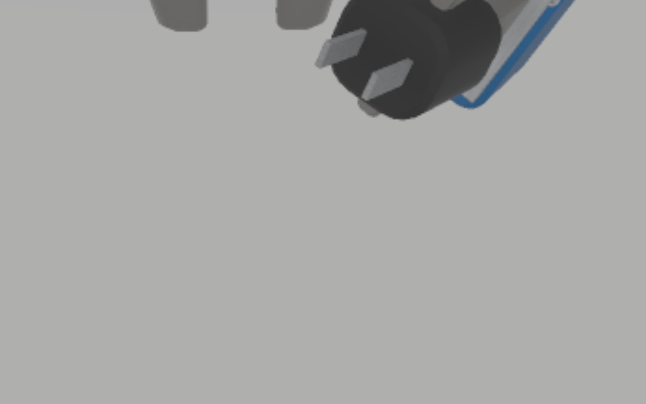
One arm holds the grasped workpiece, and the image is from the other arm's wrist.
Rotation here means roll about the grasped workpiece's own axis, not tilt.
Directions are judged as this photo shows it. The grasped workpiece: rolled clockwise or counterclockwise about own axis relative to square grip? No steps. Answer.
Counterclockwise
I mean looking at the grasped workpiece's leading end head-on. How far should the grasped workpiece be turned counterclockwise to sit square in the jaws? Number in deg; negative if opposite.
-9
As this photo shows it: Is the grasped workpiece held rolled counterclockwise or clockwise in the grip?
Counterclockwise
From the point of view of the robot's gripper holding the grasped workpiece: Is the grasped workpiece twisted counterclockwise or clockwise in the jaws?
Clockwise
